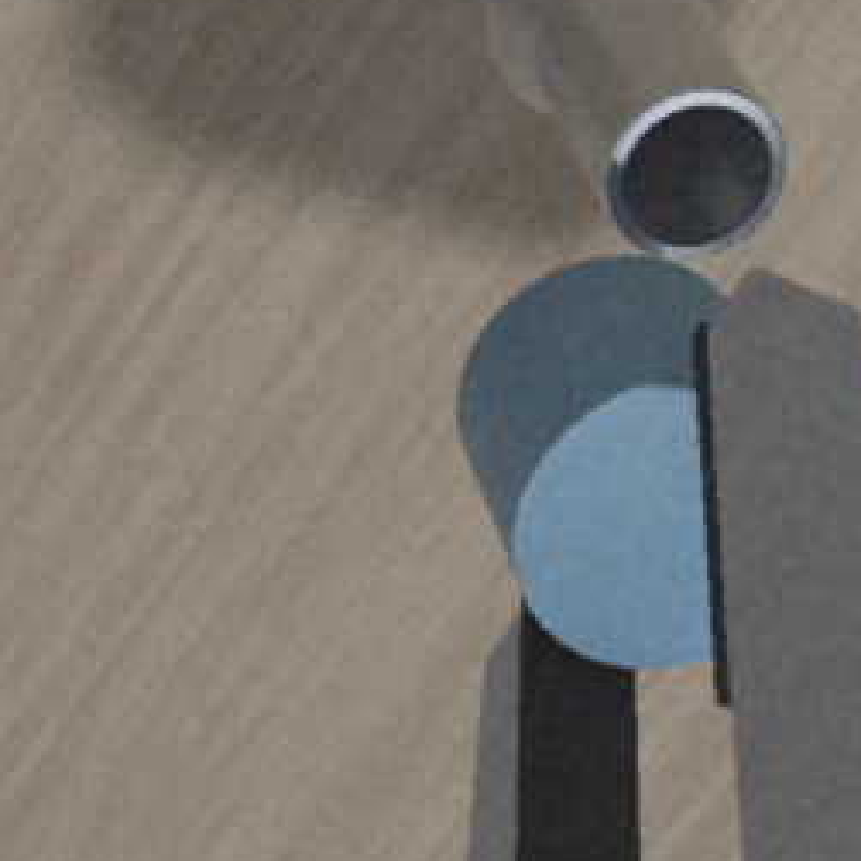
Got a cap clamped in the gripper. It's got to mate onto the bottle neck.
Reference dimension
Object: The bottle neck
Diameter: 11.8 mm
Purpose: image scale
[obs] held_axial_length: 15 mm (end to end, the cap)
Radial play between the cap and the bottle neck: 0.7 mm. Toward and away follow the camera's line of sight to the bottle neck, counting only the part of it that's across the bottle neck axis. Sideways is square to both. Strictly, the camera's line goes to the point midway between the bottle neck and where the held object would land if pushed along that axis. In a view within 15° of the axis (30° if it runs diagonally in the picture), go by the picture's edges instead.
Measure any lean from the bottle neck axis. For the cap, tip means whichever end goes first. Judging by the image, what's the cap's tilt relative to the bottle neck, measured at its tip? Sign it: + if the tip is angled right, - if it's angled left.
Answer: -2°

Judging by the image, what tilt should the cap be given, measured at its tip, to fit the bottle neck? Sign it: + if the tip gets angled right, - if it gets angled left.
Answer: 2°

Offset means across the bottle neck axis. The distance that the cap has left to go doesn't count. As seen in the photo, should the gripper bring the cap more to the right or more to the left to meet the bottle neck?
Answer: It should bring it more to the right.

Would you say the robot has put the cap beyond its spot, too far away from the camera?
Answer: Yes

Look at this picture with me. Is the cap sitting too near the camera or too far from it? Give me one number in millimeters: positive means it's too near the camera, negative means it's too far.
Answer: -3.3 mm

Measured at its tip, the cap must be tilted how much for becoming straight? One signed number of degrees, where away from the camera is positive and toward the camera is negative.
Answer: -4°
